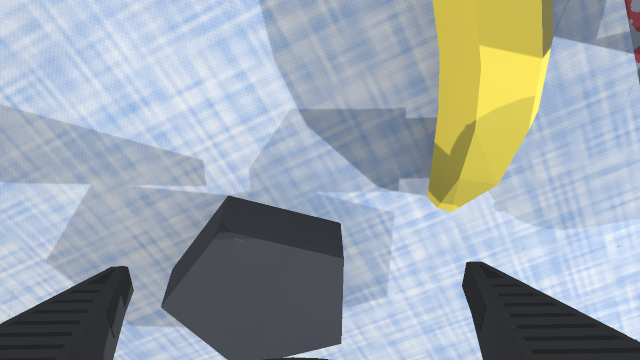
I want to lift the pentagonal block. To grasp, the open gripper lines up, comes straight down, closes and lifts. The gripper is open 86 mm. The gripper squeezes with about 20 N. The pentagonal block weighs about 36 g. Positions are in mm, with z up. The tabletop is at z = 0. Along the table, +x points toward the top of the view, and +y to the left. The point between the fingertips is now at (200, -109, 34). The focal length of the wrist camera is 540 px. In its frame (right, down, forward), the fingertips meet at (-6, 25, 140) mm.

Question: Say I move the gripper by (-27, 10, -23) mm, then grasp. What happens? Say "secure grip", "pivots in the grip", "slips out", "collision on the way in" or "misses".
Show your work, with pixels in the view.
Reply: Open fingertips: (134, 292) and (403, 288)
Their height above the table: 11 mm
Way in: clear.
The fingers overlap it by 6 mm from their tips.
Width at the pads: 56 mm
Once gripped, the pads press on it head-on.
Weight: about 36 g
Center of mass: (263, 285), 3 mm horizontally from the middle of where it's gripped
The pads can hold that.
Answer: secure grip
